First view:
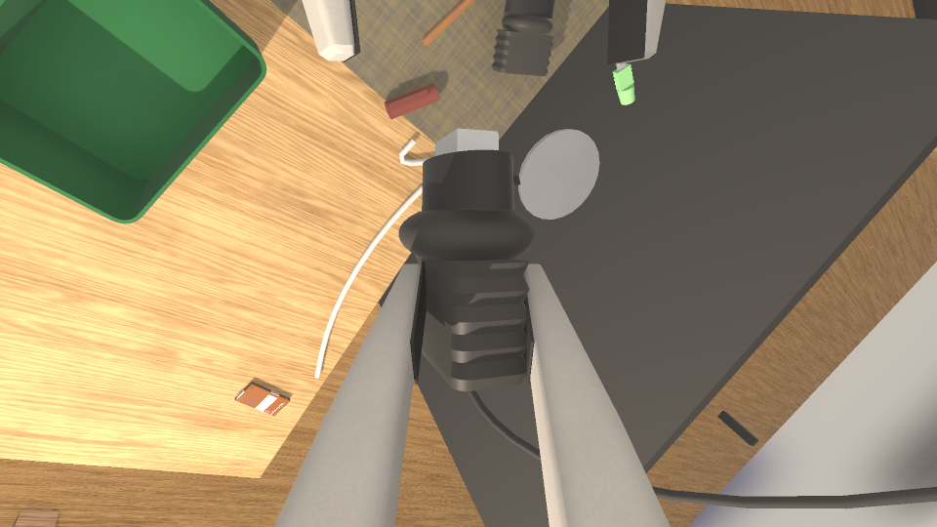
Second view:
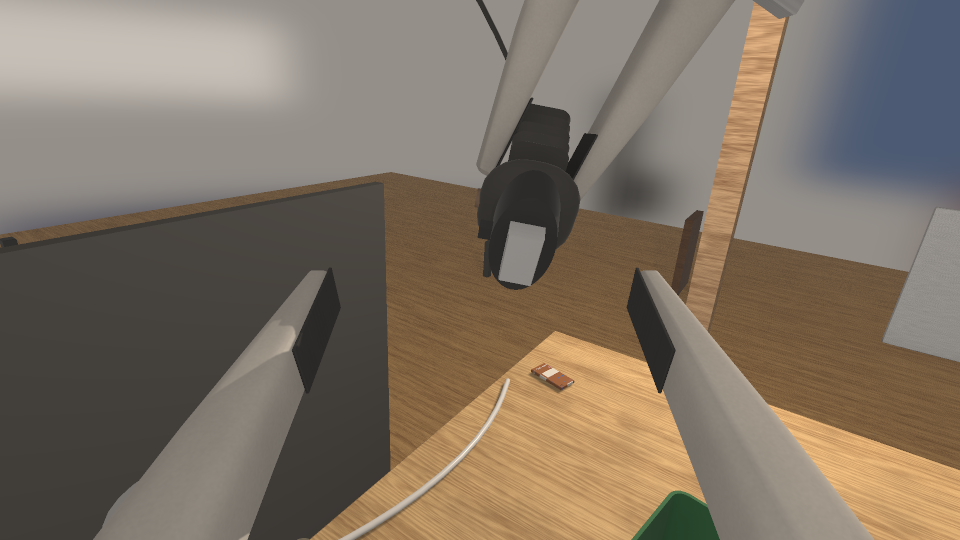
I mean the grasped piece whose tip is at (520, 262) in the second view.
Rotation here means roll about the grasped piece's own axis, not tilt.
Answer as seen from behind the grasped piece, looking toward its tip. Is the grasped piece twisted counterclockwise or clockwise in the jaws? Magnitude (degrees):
clockwise, 19°

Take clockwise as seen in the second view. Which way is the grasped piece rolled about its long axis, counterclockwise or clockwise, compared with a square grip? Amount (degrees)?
counterclockwise, 19°

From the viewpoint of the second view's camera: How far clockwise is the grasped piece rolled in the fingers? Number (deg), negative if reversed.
-19

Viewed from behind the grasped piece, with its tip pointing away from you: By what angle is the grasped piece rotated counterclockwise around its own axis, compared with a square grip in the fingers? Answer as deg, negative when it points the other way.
-19
